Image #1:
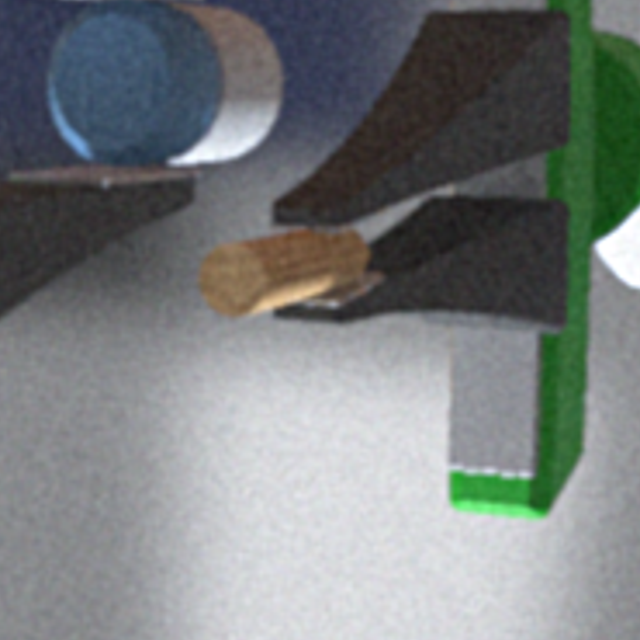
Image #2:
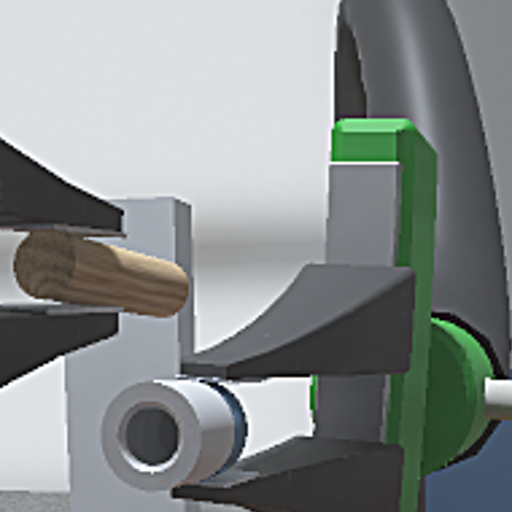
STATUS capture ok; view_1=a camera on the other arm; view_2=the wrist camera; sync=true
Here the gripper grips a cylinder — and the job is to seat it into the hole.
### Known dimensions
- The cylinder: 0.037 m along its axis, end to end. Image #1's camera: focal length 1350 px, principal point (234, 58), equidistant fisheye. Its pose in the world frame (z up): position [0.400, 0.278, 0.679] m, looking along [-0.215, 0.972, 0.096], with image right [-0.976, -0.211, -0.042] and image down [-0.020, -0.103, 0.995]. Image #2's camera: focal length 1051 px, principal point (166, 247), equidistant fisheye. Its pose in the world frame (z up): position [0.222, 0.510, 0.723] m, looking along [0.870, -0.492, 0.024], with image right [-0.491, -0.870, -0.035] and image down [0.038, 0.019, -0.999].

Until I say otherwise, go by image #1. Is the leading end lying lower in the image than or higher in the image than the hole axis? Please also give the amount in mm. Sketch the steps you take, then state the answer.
Leading end at (231, 280), hole at (213, 83)
Gap along the axis ≈ 2.6 mm
Pushed straight in, it lands at (222, 283)
Its miss has a component of 199.4 px toward the bottom of the picture
Scale that way ≈ 8.57 px/mm
Offset = 199.4 / 8.57 = 23.3 mm
Answer: 23.3 mm lower
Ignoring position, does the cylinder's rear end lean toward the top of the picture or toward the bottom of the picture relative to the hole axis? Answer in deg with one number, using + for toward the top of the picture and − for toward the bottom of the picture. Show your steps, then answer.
Leading end at (231, 280)
30 mm back along its center line: (321, 258)
If it were straight, that would be at (321, 253)
The difference has a component of 4.9 px toward the bottom of the picture
At about 7.16 px/mm, that's 4.9 / 7.16 = 0.7 mm
Its rear end leans asin(0.7 / 30) = 1° that way, so its leading end points toward the top of the picture
Answer: -1
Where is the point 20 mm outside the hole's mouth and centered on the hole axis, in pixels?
(278, 84)
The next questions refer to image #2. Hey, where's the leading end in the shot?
(162, 289)
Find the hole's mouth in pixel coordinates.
(149, 436)
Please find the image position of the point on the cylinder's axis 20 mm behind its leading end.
(105, 277)
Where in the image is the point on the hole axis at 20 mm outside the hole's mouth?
(91, 445)
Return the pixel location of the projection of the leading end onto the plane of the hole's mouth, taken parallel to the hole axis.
(169, 290)
